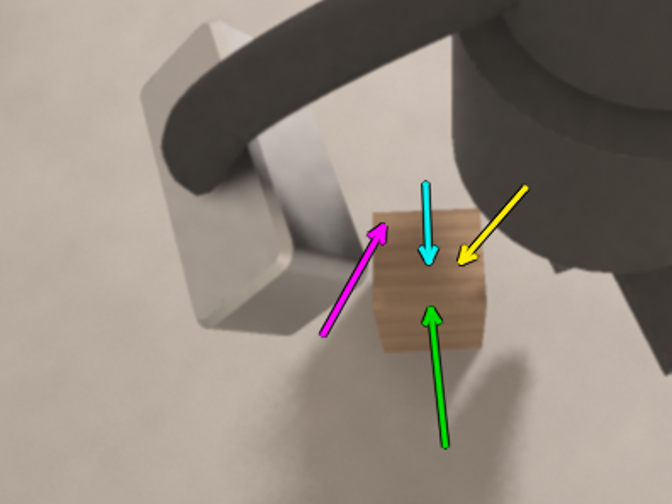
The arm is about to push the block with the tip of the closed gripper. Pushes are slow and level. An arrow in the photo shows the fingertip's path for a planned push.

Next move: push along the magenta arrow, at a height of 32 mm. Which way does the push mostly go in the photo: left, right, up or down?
up

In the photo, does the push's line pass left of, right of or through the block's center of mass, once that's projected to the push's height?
Left of it

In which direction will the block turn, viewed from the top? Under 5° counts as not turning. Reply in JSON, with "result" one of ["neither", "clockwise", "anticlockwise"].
{"result": "clockwise"}
